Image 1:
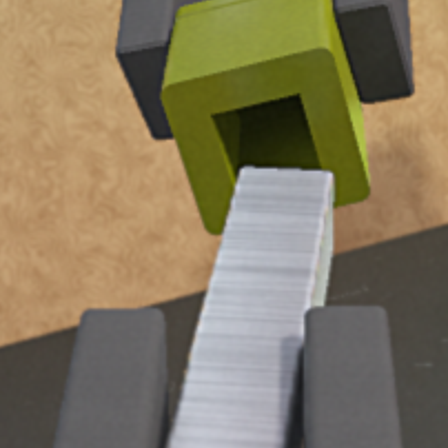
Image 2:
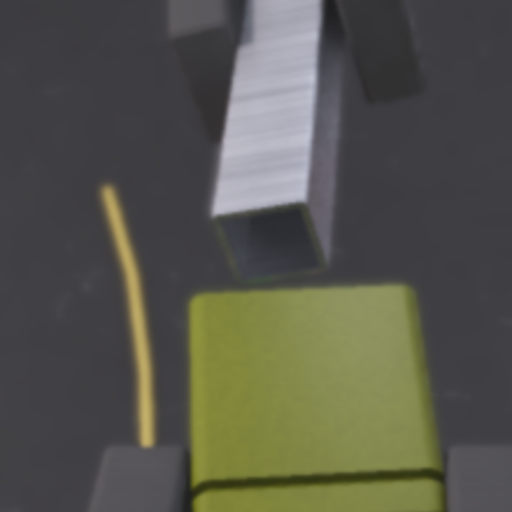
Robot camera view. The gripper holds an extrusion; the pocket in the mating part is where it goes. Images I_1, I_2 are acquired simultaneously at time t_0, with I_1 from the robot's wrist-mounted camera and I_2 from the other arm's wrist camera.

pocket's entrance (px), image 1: (267, 144)
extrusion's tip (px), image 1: (286, 209)
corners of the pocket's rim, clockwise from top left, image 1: (210, 114), (299, 93), (323, 173), (235, 194)
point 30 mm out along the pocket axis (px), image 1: (263, 275)
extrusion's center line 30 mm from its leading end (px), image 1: (250, 383)
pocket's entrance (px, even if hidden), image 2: (303, 365)
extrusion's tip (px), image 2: (270, 244)
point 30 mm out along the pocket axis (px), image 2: (286, 158)
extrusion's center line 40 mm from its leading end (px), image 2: (295, 21)
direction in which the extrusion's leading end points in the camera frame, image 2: [-0.03, 0.67, -0.74]
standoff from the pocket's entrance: 16.9 mm
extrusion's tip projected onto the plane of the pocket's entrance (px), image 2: (279, 368)
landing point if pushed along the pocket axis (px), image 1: (286, 141)
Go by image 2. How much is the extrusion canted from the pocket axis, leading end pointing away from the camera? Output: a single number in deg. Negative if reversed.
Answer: -2.0
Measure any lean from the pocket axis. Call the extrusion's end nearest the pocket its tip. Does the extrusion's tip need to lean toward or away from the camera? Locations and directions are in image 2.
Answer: It needs to lean away from the camera.
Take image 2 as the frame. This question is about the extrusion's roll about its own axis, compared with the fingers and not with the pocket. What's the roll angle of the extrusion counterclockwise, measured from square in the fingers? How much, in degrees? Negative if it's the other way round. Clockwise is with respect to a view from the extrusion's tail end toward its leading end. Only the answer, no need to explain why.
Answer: +0.2
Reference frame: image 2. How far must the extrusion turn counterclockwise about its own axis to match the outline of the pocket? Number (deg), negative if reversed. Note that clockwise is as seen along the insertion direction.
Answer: +14.8
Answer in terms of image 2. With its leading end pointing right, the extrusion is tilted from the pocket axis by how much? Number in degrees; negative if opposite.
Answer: -6.7
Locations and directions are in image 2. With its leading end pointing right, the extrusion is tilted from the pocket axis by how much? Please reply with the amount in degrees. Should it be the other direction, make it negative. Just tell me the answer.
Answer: -6.7
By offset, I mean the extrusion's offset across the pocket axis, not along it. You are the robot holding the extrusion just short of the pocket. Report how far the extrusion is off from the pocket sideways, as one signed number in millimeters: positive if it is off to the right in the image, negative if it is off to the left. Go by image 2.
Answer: -2.3 mm
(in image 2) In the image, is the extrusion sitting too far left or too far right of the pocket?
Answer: Left
